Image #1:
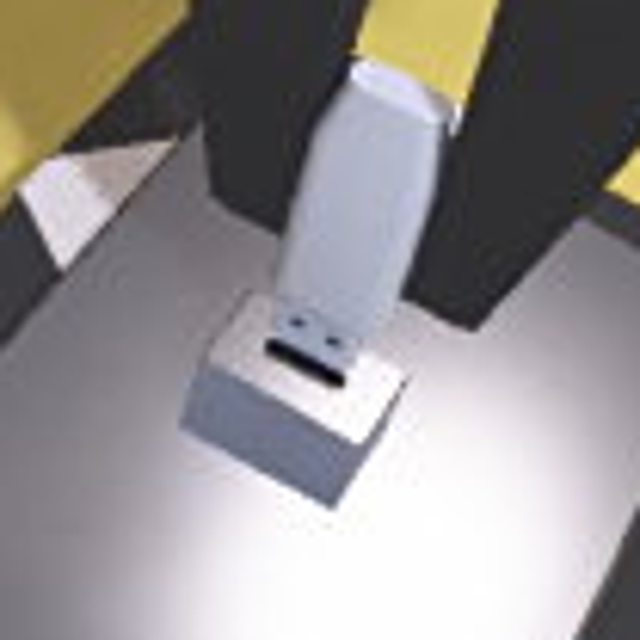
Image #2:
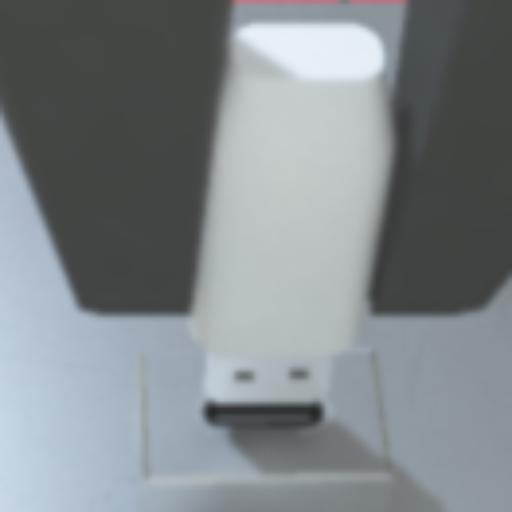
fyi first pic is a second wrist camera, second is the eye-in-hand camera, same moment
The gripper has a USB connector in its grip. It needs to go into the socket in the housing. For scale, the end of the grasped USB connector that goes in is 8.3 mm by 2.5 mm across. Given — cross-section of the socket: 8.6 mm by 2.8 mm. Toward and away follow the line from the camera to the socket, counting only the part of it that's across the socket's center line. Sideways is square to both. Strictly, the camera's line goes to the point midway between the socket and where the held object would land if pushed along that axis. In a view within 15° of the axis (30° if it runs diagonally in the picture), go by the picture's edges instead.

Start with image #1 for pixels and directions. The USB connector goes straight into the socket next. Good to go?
Yes. It's lined up and straight, so slide it straight in.

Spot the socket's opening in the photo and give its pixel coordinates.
(306, 365)

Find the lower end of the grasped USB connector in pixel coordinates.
(312, 347)

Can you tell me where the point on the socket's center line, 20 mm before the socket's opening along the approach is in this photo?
(359, 213)

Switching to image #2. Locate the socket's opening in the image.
(263, 411)

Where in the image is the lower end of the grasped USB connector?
(266, 389)

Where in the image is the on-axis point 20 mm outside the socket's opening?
(288, 218)

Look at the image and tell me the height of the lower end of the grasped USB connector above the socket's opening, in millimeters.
2.6 mm

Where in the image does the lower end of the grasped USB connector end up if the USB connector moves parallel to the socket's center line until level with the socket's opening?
(263, 411)

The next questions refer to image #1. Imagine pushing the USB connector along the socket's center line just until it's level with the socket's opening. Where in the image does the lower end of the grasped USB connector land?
(306, 365)
